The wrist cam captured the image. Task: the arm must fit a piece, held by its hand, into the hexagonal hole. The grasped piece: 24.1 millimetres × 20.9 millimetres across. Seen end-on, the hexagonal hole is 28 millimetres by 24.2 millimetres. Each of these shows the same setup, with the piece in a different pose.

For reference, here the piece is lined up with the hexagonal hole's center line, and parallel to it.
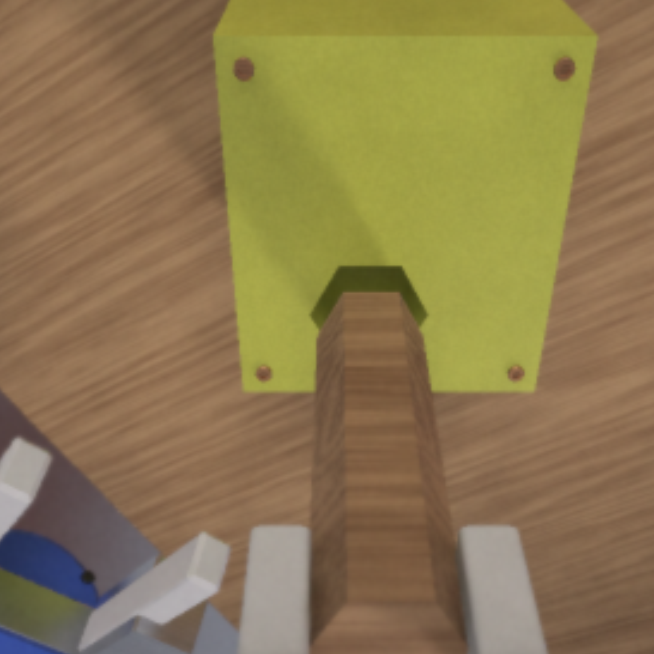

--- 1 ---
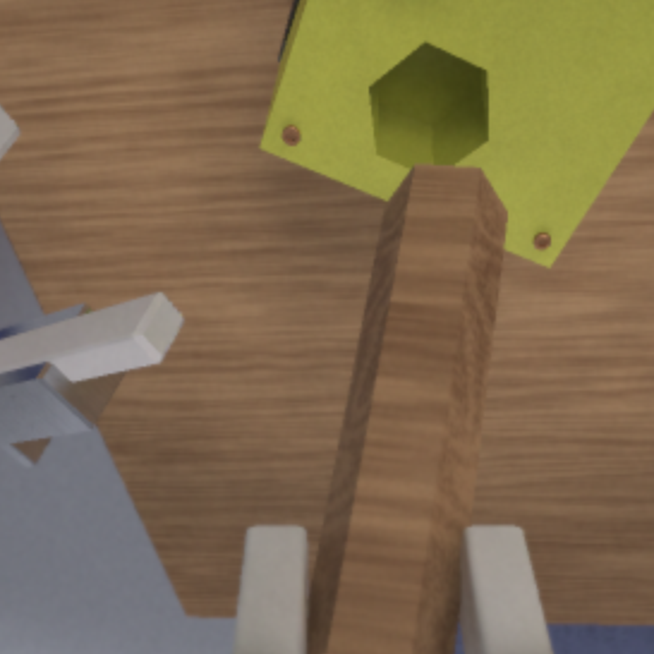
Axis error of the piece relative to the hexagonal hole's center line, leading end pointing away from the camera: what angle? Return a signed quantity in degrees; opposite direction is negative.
-17
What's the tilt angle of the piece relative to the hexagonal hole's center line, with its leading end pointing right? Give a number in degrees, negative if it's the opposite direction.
9
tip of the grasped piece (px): [446, 208]
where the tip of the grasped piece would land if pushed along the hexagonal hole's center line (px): [442, 144]

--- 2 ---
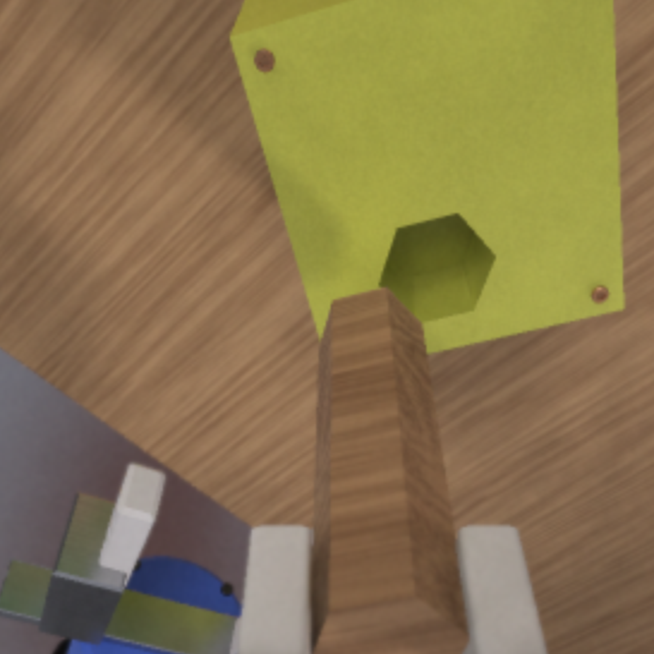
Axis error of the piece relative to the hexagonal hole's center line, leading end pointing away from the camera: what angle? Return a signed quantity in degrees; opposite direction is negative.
0
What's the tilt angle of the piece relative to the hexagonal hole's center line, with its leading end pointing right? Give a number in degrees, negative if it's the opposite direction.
0
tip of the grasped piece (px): [370, 335]
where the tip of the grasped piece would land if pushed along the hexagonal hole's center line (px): [368, 303]

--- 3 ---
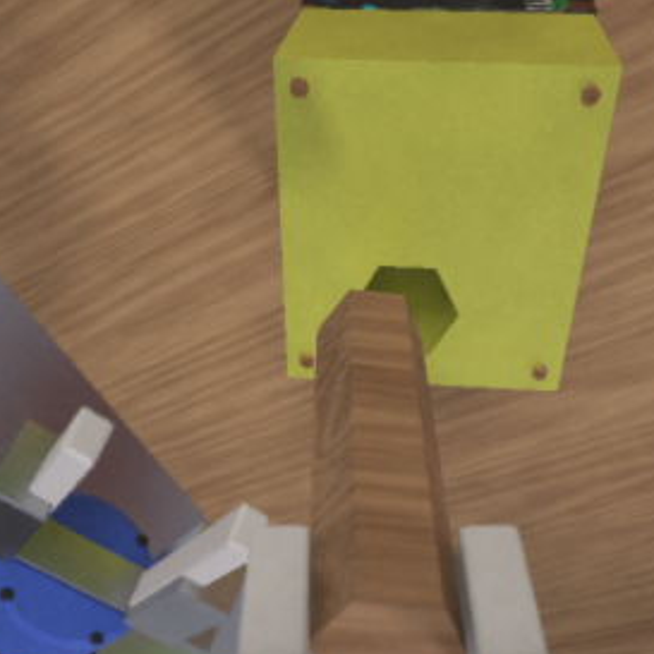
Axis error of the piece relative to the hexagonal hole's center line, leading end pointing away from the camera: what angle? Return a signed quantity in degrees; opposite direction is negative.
1
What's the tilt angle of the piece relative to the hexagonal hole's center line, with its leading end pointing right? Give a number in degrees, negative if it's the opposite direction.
-6
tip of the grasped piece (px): [369, 335]
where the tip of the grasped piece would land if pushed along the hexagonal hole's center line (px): [377, 280]

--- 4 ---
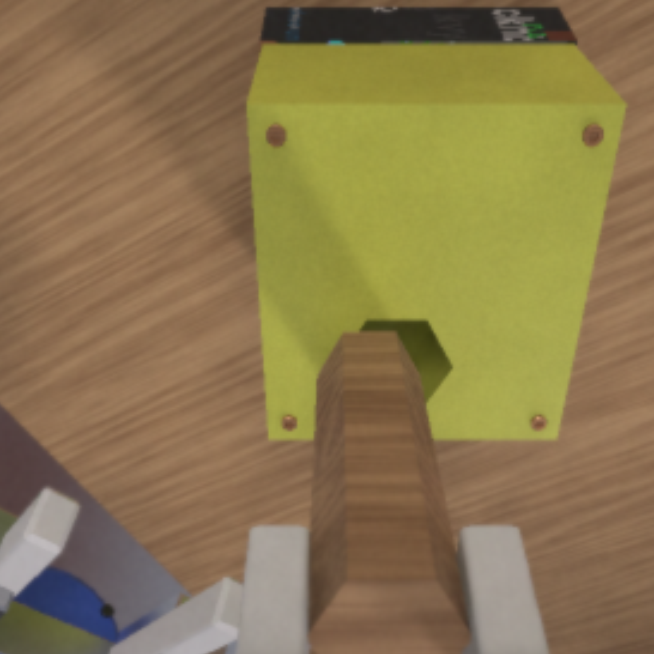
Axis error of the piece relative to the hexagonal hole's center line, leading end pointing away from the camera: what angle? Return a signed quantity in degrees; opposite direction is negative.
8
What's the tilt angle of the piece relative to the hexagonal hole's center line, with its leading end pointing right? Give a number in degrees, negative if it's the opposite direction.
-1
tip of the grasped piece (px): [368, 375]
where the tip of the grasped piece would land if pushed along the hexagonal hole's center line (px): [368, 366]

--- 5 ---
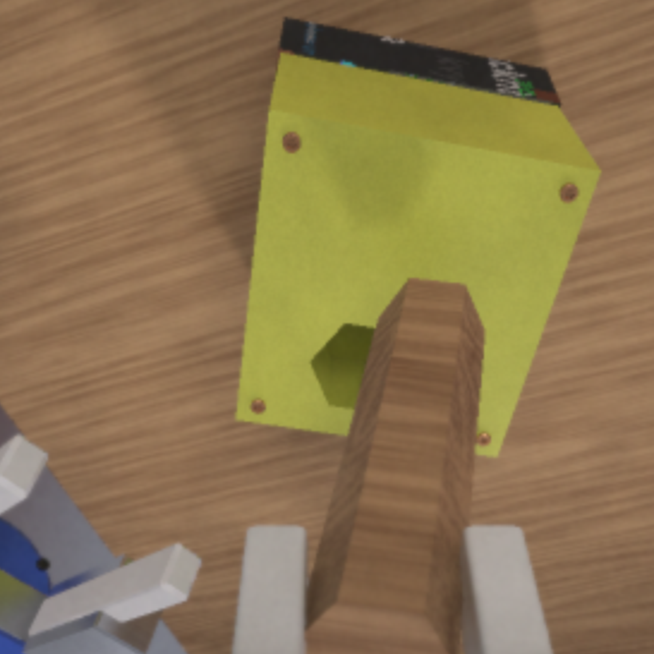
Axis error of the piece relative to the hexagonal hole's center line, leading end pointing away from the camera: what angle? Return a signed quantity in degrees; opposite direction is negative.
-1
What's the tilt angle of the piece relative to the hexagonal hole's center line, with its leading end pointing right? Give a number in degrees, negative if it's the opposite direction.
10
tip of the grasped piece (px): [431, 324]
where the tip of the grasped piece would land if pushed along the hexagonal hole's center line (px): [424, 285]

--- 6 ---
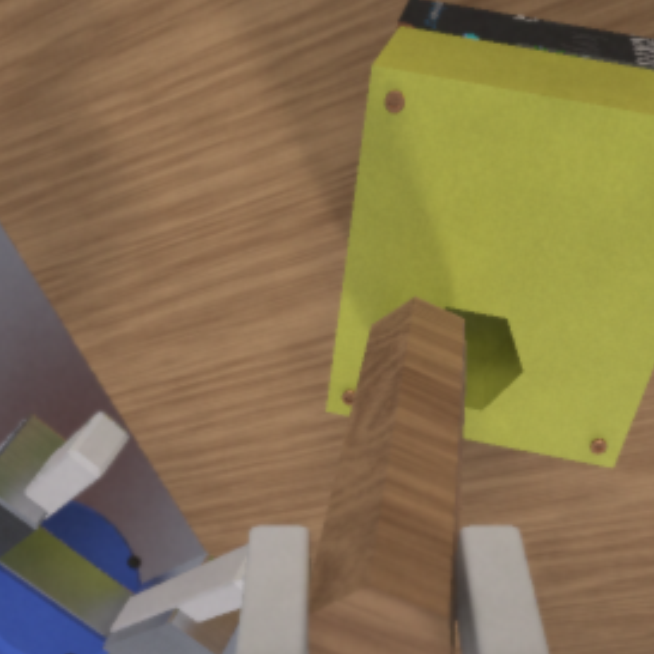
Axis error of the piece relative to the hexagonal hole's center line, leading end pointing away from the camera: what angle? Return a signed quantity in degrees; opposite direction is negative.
-1
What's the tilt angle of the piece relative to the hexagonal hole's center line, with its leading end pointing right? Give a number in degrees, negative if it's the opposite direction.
-2
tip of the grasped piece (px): [419, 346]
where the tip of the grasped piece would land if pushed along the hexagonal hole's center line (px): [421, 335]

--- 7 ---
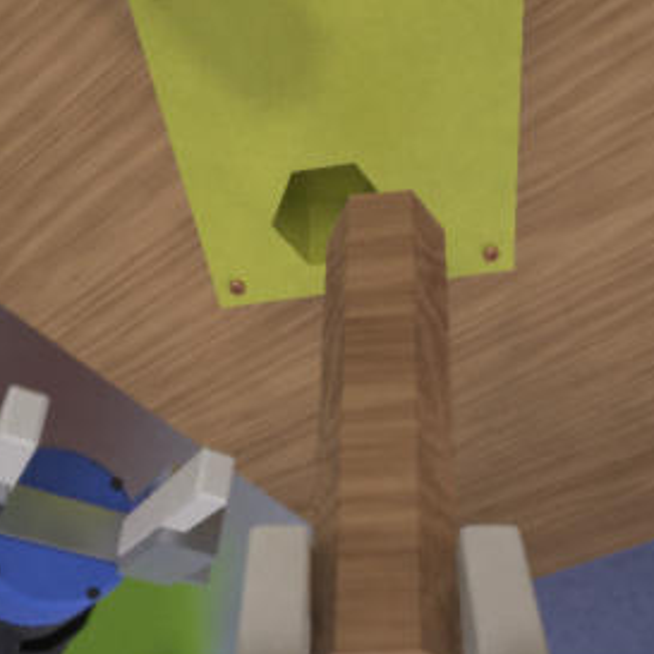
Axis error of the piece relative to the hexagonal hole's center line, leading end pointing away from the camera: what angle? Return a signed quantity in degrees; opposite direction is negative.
-7
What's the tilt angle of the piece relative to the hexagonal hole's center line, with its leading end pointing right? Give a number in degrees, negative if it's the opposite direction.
4
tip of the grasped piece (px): [385, 235]
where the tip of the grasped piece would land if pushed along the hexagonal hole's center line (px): [378, 172]
